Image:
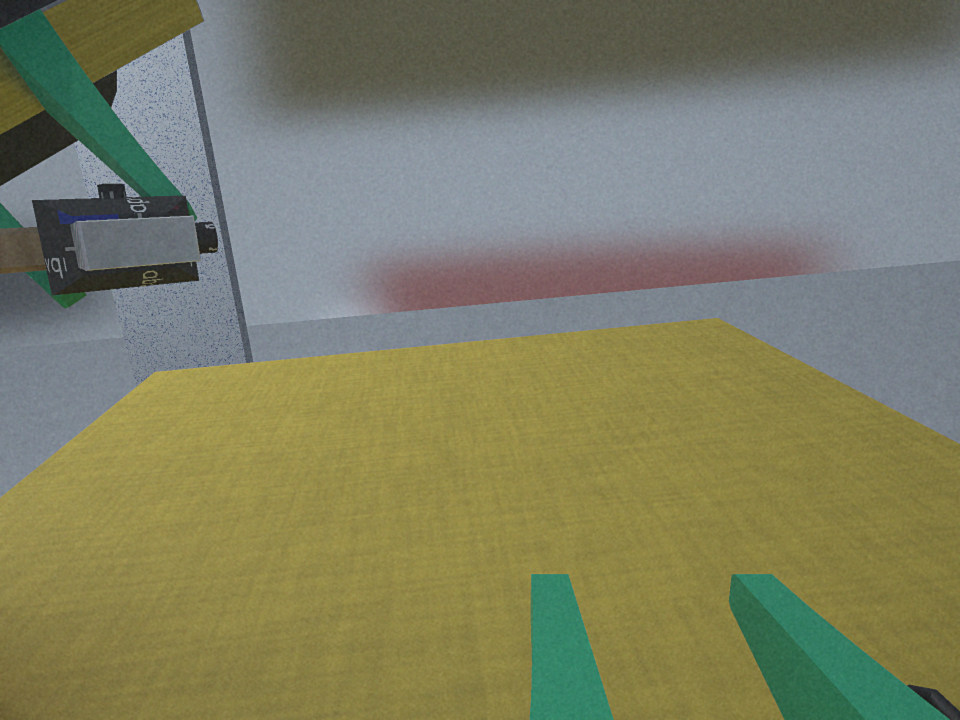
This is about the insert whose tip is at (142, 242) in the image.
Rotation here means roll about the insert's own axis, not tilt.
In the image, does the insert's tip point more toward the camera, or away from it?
Toward
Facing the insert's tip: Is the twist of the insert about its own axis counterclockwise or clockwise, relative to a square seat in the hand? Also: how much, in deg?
Clockwise, 31°
